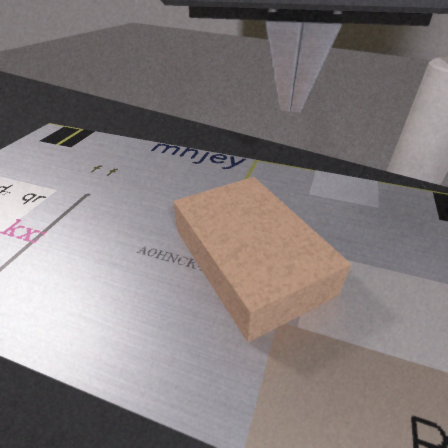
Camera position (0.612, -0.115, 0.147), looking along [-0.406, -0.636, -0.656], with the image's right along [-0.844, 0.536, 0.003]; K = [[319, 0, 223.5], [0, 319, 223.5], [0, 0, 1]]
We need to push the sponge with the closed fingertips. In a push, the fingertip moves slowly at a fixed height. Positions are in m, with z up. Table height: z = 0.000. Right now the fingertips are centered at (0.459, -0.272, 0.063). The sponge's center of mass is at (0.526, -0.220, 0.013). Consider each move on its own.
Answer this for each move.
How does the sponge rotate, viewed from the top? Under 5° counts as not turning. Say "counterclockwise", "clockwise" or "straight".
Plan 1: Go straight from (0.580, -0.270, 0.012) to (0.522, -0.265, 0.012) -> clockwise
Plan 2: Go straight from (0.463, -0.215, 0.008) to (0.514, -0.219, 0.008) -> straight
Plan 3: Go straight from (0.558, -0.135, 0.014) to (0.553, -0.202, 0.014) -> clockwise
